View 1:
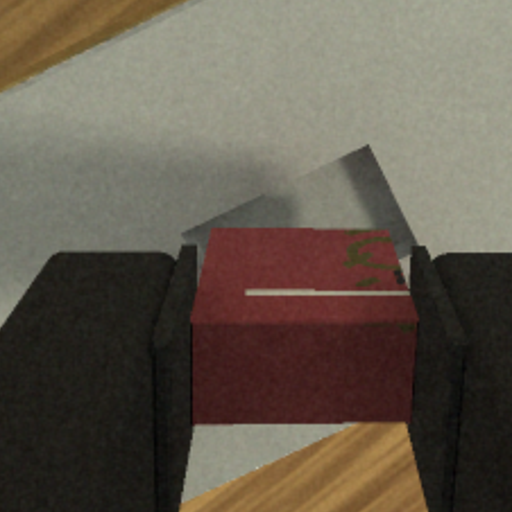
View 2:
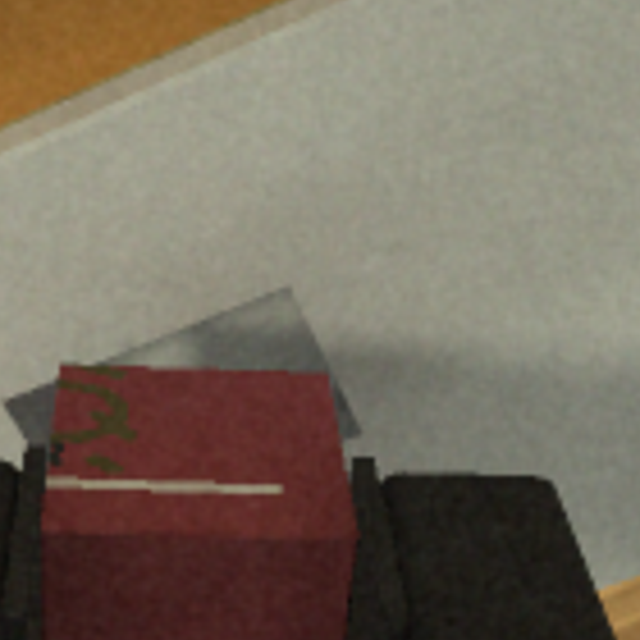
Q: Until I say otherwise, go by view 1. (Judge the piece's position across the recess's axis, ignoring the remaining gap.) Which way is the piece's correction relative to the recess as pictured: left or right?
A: Right
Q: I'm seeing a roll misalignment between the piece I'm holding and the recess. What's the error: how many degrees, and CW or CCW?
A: 28° CW
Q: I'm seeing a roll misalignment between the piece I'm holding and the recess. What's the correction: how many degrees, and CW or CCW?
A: 28° CCW
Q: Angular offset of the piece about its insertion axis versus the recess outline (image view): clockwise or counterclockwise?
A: clockwise
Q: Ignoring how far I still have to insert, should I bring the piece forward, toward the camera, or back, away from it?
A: I should bring it forward.
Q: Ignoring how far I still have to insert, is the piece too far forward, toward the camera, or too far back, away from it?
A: It's too far back.
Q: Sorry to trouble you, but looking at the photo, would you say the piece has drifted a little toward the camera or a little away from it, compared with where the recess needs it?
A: away
